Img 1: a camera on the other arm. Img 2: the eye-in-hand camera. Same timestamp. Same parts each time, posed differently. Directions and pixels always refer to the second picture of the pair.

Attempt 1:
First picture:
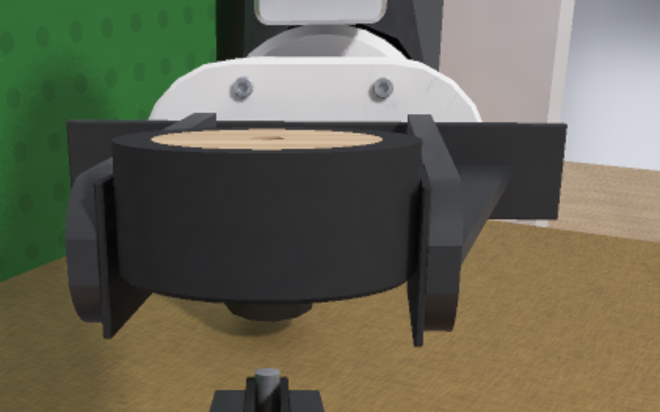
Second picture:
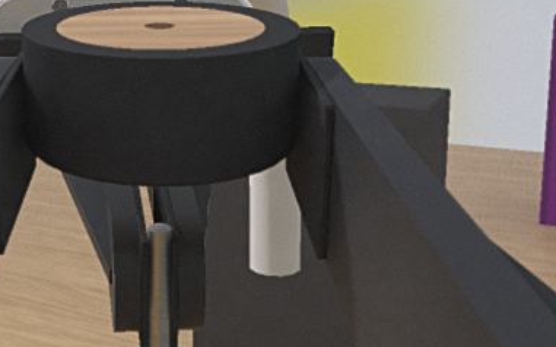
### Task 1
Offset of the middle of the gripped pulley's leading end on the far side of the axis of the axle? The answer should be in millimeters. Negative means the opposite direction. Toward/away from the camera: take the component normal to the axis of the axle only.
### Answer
0.0
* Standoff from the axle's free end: 15.6 mm

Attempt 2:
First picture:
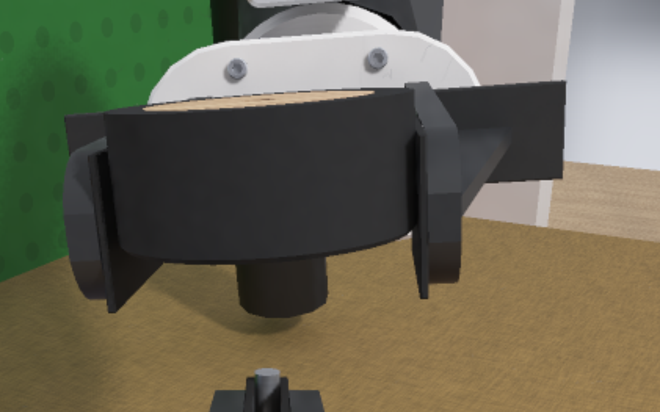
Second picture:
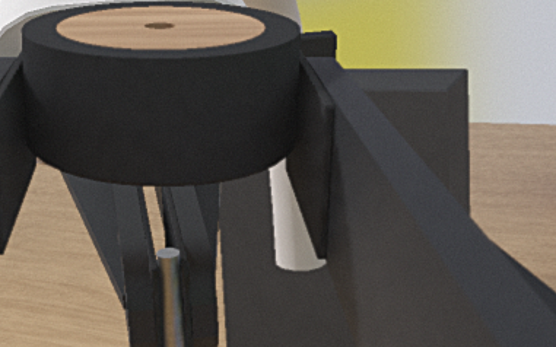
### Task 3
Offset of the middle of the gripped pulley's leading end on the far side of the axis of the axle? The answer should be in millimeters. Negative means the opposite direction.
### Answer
-1.1
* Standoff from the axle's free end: 20.7 mm

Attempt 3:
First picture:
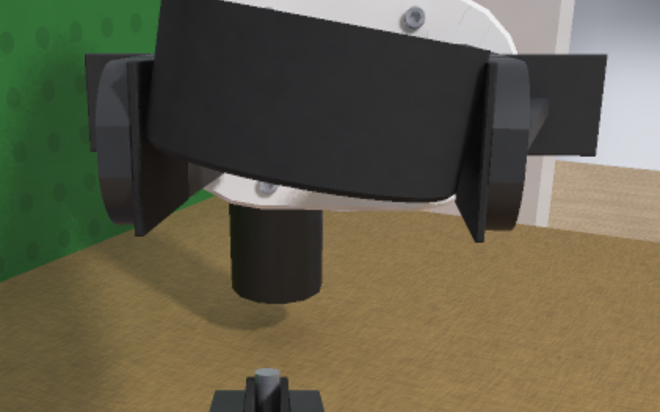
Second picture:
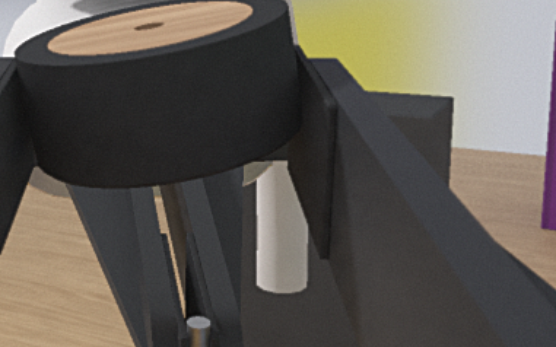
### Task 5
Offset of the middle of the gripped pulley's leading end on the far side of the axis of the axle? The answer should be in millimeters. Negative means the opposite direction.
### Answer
+3.6
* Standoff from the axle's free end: 31.2 mm
